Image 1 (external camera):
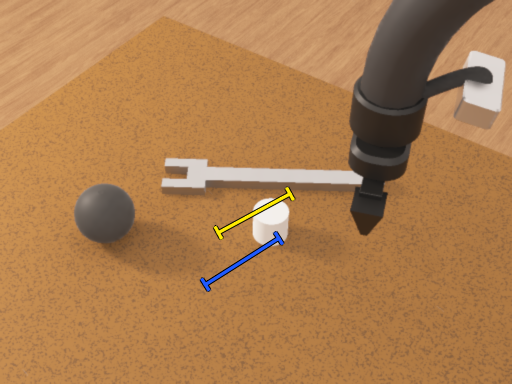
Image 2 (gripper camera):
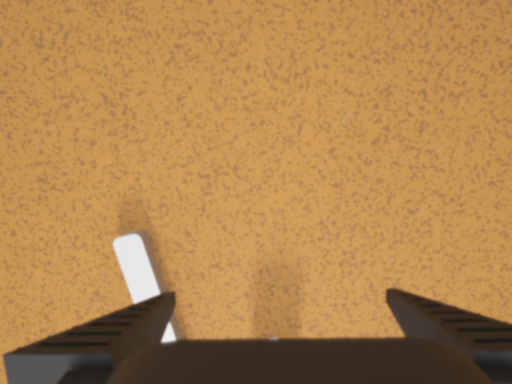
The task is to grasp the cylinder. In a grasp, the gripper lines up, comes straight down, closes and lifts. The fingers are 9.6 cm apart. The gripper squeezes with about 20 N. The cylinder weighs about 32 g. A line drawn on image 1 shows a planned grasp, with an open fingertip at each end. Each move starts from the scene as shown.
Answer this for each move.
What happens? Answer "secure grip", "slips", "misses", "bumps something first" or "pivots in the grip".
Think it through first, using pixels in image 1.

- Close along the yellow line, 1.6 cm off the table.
Open fingertips: [218, 232] and [290, 193]
Way in: clear.
The fingers overlap it by 1.7 cm from their tips.
They meet a corner or a slope.
That's too steep for friction to hold.
Answer: slips

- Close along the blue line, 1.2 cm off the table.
Open fingertips: [205, 284] and [278, 238]
Way in: a finger hits the cylinder at [281, 220].
Answer: bumps something first
